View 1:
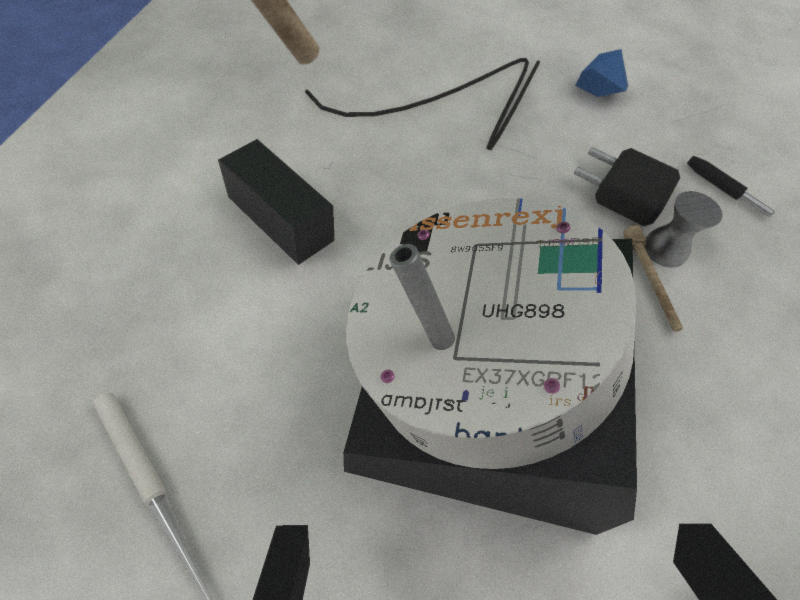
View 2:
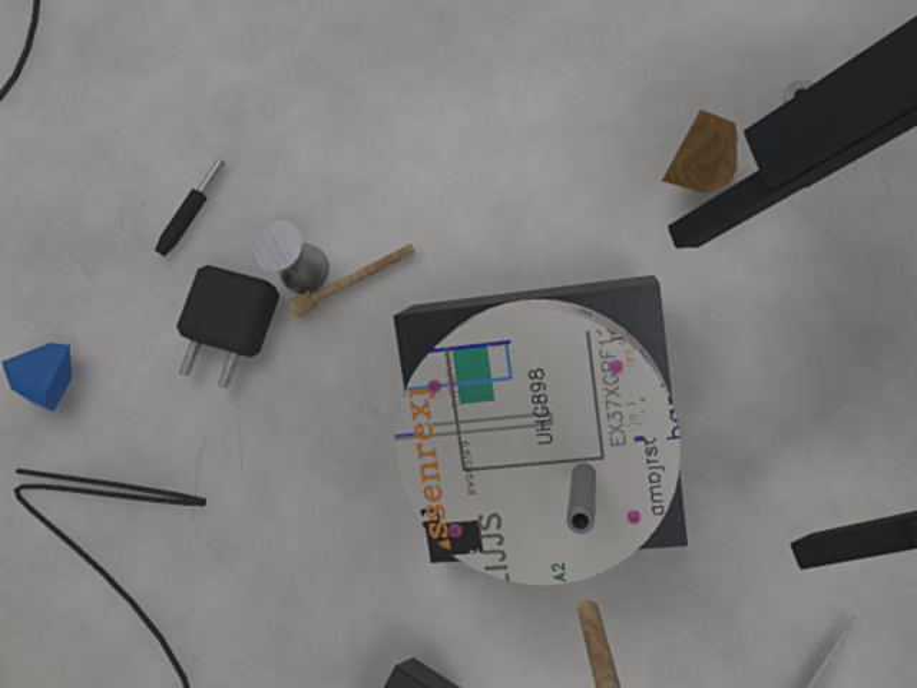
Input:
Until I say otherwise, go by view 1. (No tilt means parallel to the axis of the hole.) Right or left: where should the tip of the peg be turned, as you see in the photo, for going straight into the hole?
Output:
left
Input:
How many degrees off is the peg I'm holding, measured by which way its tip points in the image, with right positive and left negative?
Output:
11°
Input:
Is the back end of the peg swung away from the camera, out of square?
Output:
No
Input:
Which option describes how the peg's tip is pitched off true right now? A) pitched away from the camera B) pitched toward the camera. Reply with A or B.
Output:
A
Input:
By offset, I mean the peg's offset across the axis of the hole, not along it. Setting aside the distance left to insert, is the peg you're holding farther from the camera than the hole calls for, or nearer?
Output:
Nearer
